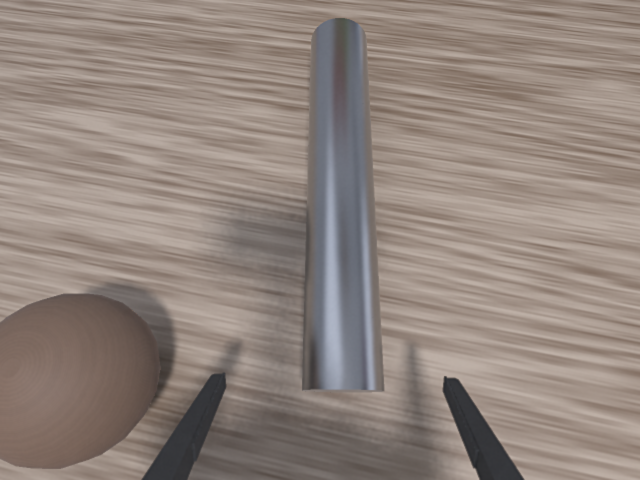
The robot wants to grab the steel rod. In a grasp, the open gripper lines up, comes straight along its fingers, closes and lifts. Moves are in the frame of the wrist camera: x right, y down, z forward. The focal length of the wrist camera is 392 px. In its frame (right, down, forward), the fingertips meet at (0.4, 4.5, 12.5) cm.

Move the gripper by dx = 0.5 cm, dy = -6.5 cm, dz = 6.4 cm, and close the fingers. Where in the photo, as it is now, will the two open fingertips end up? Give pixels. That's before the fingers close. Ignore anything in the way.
(268, 197) and (411, 197)

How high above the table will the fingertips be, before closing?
0.8 cm

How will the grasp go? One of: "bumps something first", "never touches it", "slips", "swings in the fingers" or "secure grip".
secure grip

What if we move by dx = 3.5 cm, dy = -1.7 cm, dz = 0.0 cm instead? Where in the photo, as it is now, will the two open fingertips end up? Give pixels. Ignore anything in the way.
(335, 327) and (554, 329)

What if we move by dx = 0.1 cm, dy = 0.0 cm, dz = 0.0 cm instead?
(229, 379) and (446, 383)

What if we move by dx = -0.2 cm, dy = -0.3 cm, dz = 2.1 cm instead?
(235, 352) and (420, 354)
